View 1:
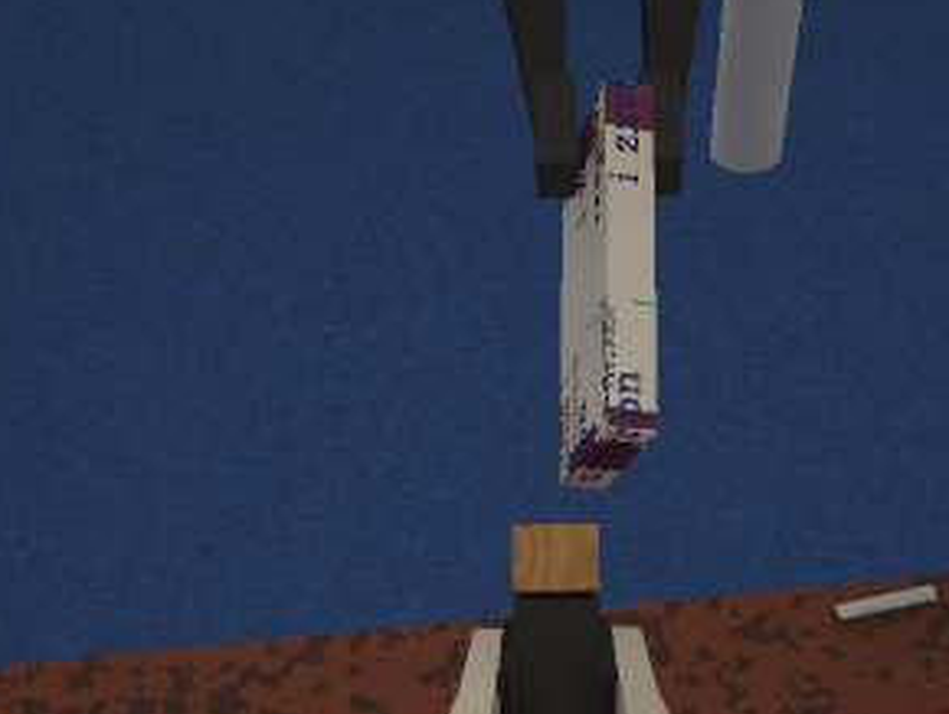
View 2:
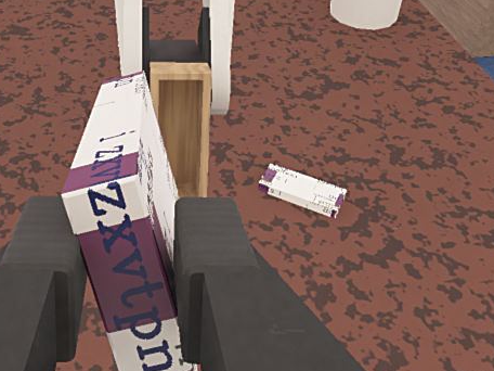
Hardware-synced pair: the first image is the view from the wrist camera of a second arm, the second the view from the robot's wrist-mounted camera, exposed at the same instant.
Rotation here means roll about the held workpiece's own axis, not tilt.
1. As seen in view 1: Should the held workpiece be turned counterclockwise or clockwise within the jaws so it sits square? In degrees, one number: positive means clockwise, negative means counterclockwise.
-16.0
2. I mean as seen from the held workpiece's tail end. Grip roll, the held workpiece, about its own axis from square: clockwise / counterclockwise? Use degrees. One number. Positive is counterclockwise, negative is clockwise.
+16.0
